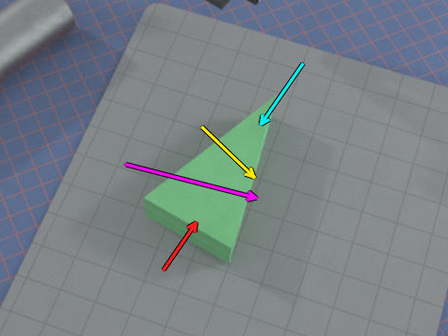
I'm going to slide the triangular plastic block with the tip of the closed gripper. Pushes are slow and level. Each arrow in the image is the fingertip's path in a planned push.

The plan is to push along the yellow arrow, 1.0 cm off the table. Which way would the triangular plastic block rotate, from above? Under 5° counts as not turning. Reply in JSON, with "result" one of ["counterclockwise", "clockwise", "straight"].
{"result": "clockwise"}
